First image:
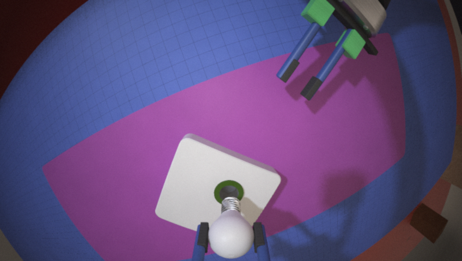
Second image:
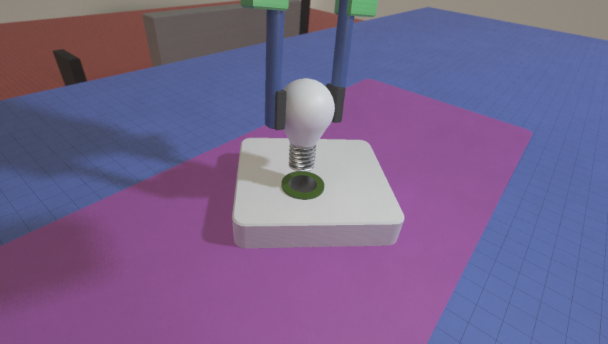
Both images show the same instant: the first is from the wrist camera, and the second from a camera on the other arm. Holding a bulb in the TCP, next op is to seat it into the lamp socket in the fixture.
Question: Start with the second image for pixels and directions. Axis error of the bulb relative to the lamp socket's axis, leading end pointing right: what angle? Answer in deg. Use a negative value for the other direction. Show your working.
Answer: Leading end at (301, 166)
50 mm back along its center line: (306, 87)
If it were straight, that would be at (307, 91)
The difference has a component of 1.3 px left
At about 1.79 px/mm, that's 1.3 / 1.79 = 0.7 mm
Its tail end leans asin(0.7 / 50) = 1° that way, so its leading end points right
=> 1
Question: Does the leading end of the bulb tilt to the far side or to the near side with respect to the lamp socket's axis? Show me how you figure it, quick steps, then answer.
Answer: Leading end at (301, 166)
50 mm back along its center line: (306, 87)
If it were straight, that would be at (307, 91)
The difference has a component of 5.9 px to the far side
At about 0.68 px/mm, that's 5.9 / 0.68 = 8.7 mm
Its tail end leans asin(8.7 / 50) = 10° that way, so its leading end points to the near side
=> Near side
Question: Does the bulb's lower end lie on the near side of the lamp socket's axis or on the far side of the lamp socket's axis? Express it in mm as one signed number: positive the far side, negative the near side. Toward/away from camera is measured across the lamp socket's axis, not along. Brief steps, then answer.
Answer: The second image: leading end at (301, 166), lamp socket at (303, 183)
The first image: leading end at (231, 203), lamp socket at (228, 193)
Let g be the gap along the axis, d the offset away from the second image's camera, and s the offset to the right in the second image
s ≈ -2.0 mm
In the second image it looks 10.9 mm out along the axis: 0.79 g + 0.61 d = 10.9
In the first image it looks 0.7 mm across the axis (right is positive): -0.64 d - 0.77 s = 0.7
Solving: g = 12.8 mm, d = 1.3 mm
=> 1.3
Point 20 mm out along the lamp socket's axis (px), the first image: (230, 205)
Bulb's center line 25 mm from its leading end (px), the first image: (231, 224)
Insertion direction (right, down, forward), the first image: [-0.08, -0.21, 0.97]
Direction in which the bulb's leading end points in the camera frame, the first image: [0.00, -0.35, 0.94]
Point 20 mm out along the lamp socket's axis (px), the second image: (305, 158)
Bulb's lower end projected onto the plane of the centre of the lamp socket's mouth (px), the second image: (300, 182)
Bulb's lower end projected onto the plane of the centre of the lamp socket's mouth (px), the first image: (229, 195)
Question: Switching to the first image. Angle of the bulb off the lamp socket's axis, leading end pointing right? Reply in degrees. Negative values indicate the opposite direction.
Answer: 6
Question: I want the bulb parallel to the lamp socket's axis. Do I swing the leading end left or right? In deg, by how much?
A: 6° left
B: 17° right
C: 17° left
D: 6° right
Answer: A
